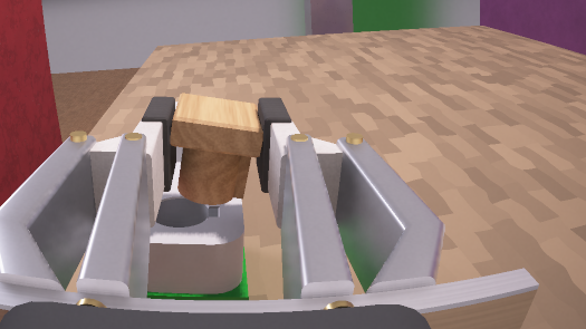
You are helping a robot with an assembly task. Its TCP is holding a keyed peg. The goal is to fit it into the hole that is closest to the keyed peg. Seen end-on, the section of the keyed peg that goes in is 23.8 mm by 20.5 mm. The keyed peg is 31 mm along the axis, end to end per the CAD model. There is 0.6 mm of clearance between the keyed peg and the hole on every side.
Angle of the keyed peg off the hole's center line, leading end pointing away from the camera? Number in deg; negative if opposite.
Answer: 0.5

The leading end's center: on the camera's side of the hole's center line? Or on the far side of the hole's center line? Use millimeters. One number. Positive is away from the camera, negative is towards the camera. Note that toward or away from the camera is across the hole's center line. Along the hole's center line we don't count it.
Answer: -1

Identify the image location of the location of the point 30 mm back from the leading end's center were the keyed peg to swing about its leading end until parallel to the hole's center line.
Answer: (205, 112)

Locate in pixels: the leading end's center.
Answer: (205, 190)

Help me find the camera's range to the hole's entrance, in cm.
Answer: 17.2 cm

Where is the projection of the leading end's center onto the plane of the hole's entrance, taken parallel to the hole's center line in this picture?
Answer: (205, 211)

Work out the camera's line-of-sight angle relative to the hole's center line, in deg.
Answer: 59.6 deg

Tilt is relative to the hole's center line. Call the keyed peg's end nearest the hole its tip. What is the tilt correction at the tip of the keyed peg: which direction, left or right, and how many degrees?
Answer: Right, 8.2°

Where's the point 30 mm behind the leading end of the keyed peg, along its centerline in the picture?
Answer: (218, 113)

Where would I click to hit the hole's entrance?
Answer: (179, 211)
